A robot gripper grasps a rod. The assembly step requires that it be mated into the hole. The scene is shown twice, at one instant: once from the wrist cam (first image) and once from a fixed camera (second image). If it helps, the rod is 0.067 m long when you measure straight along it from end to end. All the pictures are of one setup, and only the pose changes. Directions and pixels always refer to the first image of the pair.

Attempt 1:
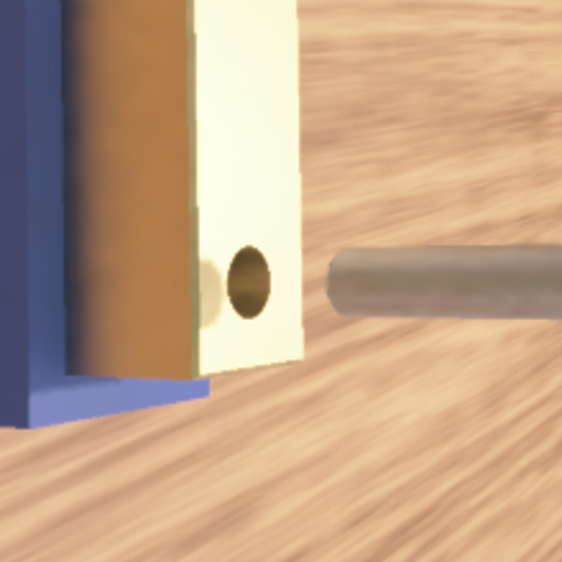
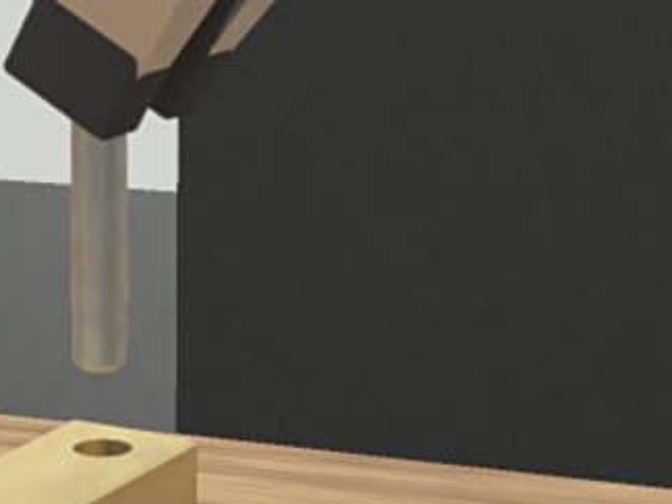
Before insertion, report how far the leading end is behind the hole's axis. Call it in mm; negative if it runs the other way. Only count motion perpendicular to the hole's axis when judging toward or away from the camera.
0
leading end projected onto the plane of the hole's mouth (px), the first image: (251, 282)

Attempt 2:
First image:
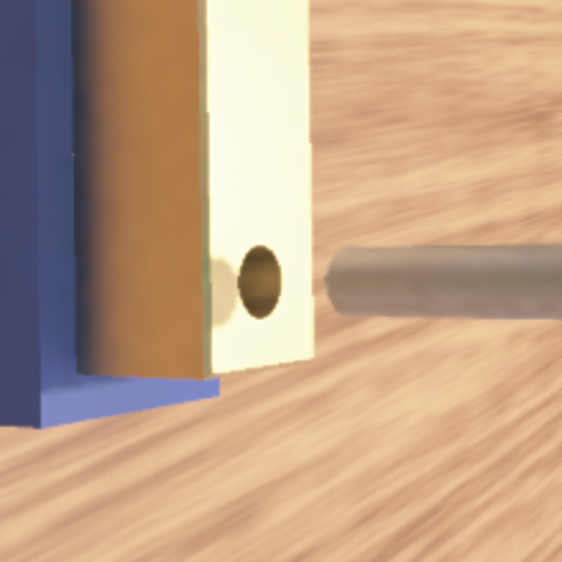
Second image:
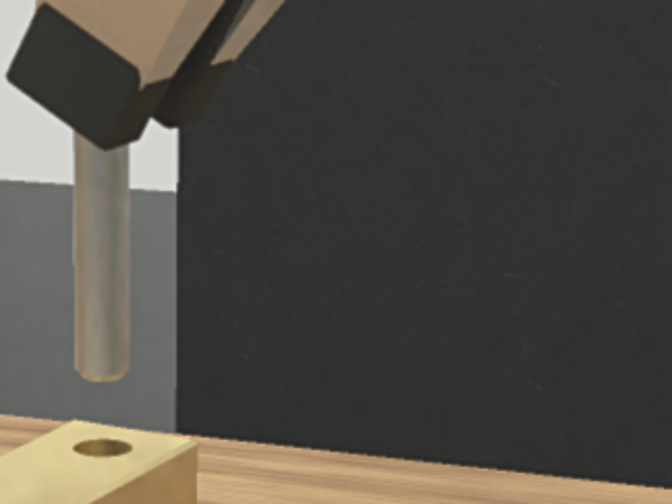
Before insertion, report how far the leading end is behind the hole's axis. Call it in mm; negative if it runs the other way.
0
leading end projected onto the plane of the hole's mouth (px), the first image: (260, 281)

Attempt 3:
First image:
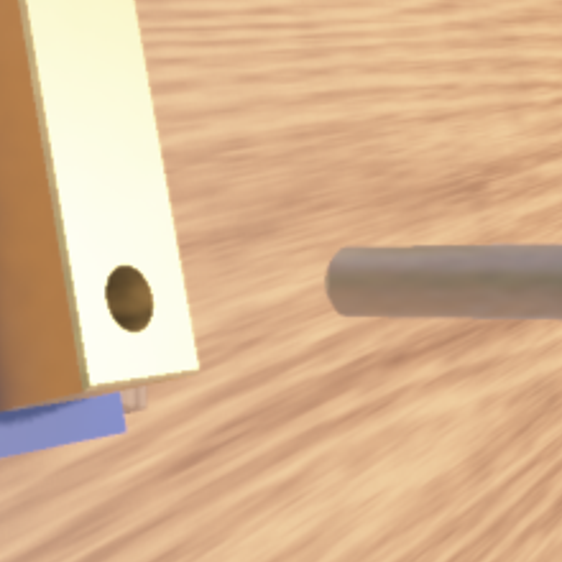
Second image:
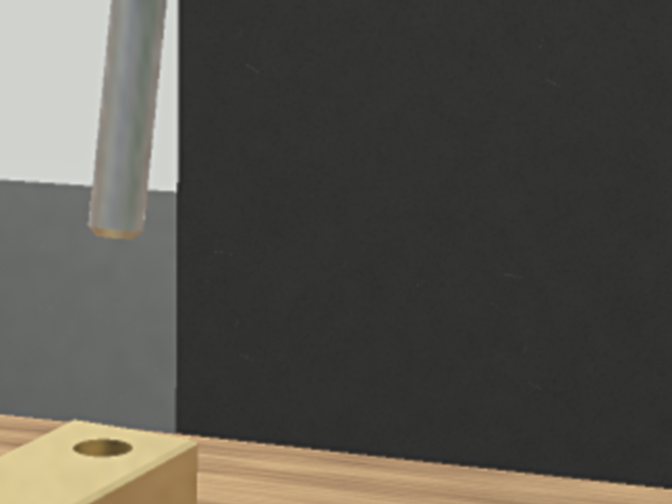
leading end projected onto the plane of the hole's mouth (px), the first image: (137, 331)

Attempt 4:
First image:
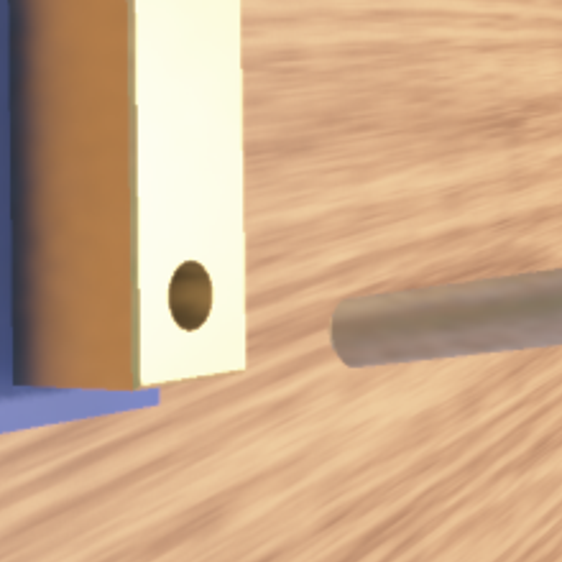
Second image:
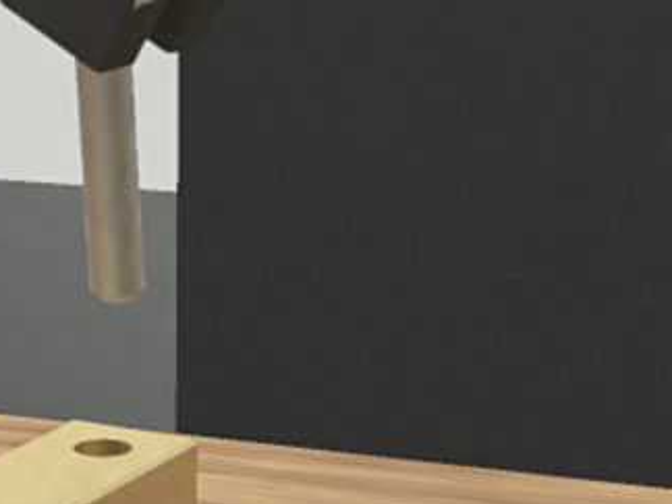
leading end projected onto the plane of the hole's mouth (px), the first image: (191, 331)
